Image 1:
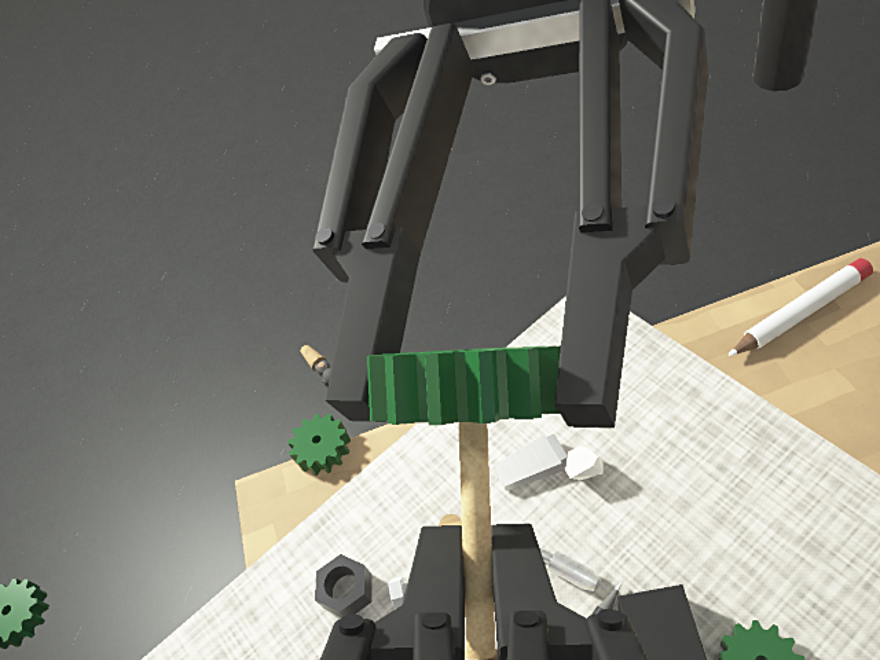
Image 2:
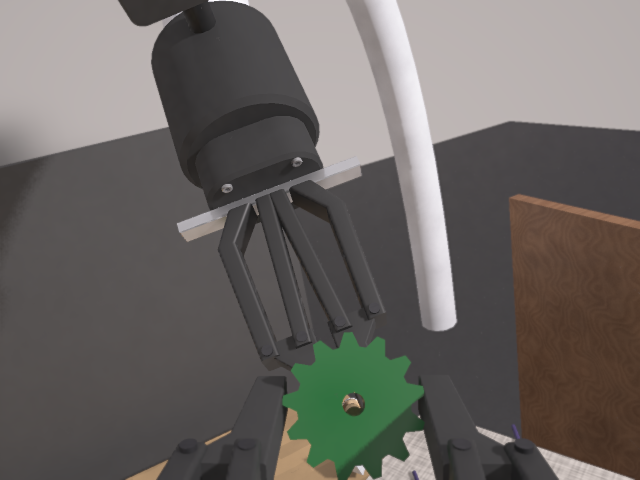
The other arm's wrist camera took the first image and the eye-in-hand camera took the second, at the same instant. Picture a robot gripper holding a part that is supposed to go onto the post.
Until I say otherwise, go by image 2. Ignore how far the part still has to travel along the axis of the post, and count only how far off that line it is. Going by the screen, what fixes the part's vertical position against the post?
Bring it lower
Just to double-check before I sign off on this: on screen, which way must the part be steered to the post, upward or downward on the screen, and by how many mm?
Downward, 4.3 mm
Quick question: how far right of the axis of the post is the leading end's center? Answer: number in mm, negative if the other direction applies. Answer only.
-0.7
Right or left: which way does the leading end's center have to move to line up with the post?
Right
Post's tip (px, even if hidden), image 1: [472, 417]
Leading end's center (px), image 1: [468, 413]
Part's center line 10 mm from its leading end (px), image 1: [466, 368]
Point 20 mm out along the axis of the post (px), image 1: [469, 329]
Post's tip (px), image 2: [354, 416]
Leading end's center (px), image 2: [352, 403]
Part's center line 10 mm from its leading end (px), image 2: [353, 404]
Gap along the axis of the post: 1.5 mm
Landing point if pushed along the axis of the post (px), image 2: [352, 403]
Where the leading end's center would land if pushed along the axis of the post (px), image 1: [469, 420]
